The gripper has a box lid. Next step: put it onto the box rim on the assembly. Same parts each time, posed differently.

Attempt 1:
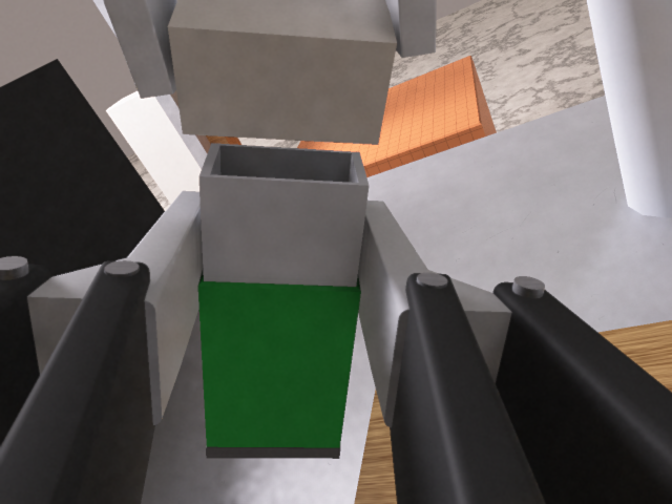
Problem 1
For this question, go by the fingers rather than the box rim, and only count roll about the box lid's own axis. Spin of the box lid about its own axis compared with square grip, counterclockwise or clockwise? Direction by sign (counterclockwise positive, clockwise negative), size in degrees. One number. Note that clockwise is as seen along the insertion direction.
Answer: -4
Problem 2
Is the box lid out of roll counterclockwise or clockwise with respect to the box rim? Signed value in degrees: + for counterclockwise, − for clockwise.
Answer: 0
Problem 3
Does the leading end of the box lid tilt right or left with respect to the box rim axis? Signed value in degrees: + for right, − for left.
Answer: +1
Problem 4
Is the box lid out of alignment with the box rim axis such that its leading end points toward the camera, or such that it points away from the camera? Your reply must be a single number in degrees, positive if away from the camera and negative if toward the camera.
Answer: +16
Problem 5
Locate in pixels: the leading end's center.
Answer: [283, 107]
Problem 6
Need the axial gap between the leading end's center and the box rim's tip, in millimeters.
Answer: 10.3

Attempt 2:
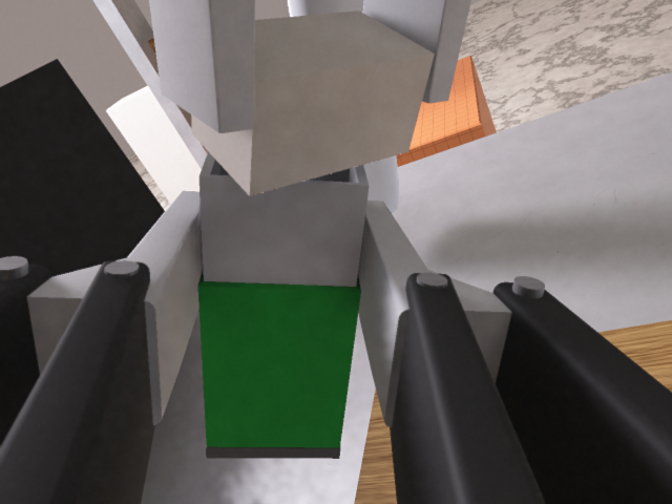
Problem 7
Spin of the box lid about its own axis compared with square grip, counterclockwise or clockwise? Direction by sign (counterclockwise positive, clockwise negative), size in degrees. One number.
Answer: 0
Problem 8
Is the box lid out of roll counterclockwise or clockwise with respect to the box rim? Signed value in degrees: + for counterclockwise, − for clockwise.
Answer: +34
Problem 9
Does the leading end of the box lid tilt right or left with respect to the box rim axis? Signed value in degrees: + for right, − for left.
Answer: -3
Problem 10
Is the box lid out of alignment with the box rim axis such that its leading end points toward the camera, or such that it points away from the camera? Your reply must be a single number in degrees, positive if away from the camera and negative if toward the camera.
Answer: +10
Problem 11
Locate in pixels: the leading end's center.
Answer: [303, 144]
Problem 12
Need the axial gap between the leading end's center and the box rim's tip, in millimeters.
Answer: 5.2

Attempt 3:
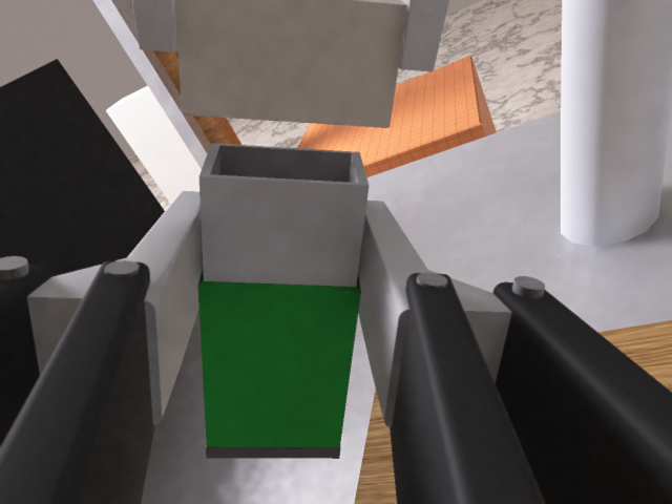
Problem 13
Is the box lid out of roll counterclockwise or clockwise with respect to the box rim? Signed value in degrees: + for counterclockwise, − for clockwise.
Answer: 0
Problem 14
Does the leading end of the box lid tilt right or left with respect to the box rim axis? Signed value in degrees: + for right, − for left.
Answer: 0
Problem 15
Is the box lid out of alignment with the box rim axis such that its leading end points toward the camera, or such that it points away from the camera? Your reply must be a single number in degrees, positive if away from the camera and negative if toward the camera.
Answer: 0
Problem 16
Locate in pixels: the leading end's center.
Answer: [288, 104]
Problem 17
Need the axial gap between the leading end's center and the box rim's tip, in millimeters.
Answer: 12.1

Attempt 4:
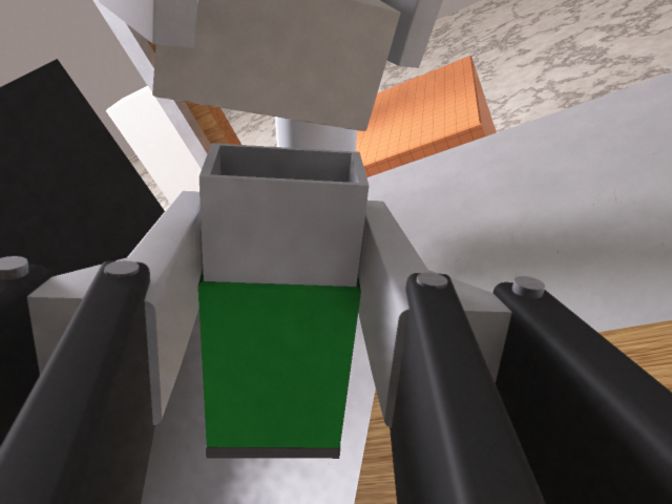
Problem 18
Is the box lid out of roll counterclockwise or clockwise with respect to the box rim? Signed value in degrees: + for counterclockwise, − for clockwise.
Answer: +10
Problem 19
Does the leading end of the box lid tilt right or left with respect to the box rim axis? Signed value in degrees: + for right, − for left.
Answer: -9
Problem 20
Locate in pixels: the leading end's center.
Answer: [258, 95]
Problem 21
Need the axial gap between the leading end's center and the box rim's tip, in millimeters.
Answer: 14.4
